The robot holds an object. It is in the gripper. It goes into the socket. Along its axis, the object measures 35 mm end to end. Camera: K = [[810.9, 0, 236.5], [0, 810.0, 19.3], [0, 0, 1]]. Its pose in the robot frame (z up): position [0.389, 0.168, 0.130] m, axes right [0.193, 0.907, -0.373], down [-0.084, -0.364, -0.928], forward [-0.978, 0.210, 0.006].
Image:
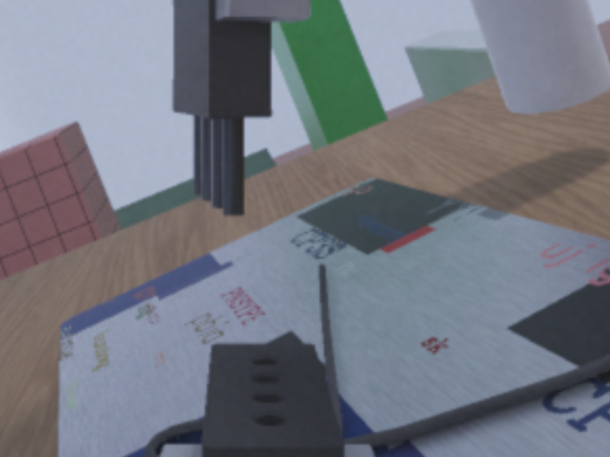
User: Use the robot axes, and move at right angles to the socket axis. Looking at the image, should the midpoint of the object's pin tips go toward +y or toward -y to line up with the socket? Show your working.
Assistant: Move to the right ≈ 7.8 mm, along [0.20, 0.91, -0.37]
Move further from the camera ≈ -0.2 mm, along [-0.98, 0.18, -0.08]
y: 7.8 × 0.91 + -0.2 × 0.18 = 7.1 mm
So: +y

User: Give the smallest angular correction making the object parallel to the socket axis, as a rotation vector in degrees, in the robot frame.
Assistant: [0, 0, 0]

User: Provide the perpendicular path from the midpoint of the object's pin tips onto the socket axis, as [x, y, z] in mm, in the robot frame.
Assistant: [1.7, 7.1, -2.9]

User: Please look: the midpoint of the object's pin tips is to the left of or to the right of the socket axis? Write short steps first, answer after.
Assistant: Leading end at [216, 203], socket at [267, 386]
Gap along the axis ≈ 27.6 mm
Pushed straight in, it lands at [215, 385]
Its miss has a component of 51.2 px to the left
Scale that way ≈ 6.54 px/mm
Offset = 51.2 / 6.54 = 7.8 mm
So: left

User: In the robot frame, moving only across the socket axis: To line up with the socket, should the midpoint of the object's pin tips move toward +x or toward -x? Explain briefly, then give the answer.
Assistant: Move to the right ≈ 7.8 mm, along [0.20, 0.91, -0.37]
Move further from the camera ≈ -0.2 mm, along [-0.98, 0.18, -0.08]
x: 7.8 × 0.2 + -0.2 × -0.98 = 1.8 mm
So: +x

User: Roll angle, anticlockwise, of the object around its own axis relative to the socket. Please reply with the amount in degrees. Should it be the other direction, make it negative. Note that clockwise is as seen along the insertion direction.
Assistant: 13
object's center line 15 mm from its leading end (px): [216, 106]
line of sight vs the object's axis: 82°
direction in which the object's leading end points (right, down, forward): [0.00, 1.00, -0.09]
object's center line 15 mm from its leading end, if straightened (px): [216, 106]
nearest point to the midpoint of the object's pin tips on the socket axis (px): [266, 203]
